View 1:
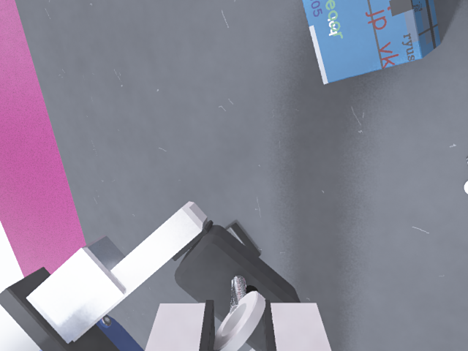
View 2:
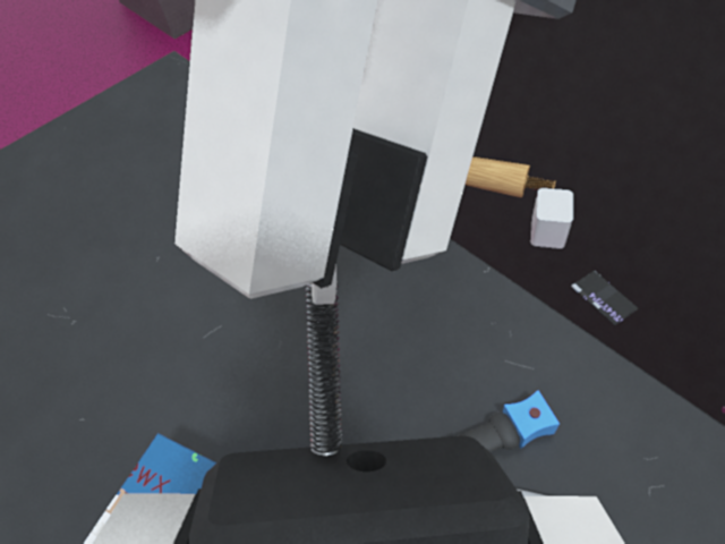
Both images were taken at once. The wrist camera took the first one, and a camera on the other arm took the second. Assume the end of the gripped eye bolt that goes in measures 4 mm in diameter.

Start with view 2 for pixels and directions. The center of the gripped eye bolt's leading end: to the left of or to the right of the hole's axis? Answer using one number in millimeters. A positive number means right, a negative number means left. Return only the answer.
-5.1

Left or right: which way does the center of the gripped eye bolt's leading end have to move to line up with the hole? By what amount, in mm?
5.1 mm right

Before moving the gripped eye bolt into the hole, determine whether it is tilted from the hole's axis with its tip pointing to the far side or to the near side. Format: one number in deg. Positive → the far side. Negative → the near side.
-1
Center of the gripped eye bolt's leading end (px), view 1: (238,282)
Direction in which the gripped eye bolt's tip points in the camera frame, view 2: [0.01, 0.98, 0.19]
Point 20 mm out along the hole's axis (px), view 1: (252,326)
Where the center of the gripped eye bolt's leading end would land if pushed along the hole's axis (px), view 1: (238,280)
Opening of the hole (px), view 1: (249,294)
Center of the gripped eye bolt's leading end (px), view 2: (326,448)

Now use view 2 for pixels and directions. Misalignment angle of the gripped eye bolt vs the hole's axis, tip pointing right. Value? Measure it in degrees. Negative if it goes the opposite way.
0
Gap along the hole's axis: 1.6 mm
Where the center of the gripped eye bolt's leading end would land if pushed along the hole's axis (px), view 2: (326,459)
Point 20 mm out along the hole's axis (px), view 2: (365,307)
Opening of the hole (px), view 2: (366,460)
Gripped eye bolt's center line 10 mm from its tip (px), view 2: (324,373)
